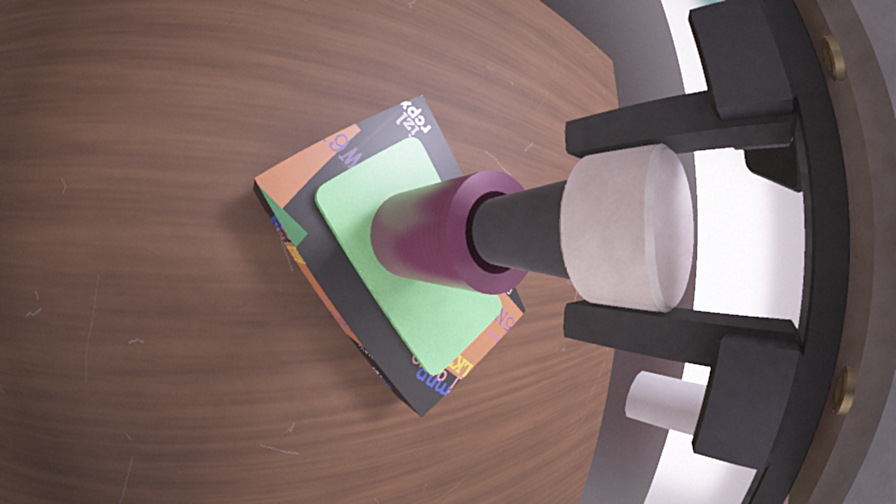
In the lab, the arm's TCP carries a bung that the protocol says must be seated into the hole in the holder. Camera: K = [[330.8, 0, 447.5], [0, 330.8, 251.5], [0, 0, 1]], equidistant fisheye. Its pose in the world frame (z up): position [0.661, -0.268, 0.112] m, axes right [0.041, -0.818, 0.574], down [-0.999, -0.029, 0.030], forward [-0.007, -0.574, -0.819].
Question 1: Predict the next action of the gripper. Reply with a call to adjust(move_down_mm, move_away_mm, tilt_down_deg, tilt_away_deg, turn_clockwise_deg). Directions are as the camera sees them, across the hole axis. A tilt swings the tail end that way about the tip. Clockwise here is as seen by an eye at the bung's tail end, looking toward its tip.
adjust(0.3, 0.4, 0, 0, 0)
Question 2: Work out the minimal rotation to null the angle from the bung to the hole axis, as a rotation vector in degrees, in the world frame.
[0, 0, 0]
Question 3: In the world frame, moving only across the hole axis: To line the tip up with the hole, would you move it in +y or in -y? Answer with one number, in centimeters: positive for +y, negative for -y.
0.0
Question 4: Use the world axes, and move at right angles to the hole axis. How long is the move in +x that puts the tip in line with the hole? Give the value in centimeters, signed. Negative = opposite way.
0.0
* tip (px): [498, 231]
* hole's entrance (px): [498, 232]
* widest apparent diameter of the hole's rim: 83 px
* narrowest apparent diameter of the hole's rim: 60 px
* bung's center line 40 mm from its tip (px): [662, 228]
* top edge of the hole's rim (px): [496, 190]
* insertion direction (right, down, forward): [-0.57, -0.03, 0.82]
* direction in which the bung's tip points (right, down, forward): [-0.57, -0.03, 0.82]
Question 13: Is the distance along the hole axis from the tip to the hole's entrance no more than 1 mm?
yes
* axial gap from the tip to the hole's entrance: 0.0 cm
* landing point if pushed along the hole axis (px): [497, 231]
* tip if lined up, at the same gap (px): [499, 232]
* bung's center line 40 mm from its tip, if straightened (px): [662, 228]
